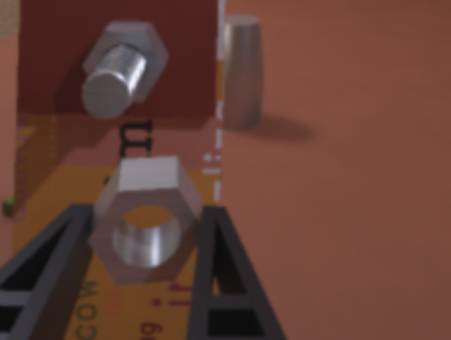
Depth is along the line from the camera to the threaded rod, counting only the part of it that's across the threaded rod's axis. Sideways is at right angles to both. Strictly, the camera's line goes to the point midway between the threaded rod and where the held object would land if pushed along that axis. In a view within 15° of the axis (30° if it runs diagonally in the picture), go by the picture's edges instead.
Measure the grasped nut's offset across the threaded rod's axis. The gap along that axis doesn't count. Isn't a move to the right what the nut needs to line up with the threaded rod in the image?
No
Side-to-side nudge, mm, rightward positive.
-18 mm
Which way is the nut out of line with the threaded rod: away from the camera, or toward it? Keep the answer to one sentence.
It is out of line away from the camera.
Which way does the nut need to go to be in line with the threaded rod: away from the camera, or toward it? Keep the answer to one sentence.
It needs to go toward the camera.
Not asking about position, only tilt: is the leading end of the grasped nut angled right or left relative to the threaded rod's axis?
Left
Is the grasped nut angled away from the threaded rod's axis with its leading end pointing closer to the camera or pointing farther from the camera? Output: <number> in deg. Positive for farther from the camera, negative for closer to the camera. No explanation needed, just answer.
-3
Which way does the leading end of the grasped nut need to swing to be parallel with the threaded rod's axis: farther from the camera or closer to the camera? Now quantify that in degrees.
3 deg farther
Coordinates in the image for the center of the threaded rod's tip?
(106, 95)
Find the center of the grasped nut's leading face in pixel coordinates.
(148, 200)
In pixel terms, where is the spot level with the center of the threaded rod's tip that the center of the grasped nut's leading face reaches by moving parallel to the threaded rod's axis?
(159, 160)
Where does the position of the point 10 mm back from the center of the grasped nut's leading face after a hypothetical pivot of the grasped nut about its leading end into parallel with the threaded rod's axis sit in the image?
(140, 230)
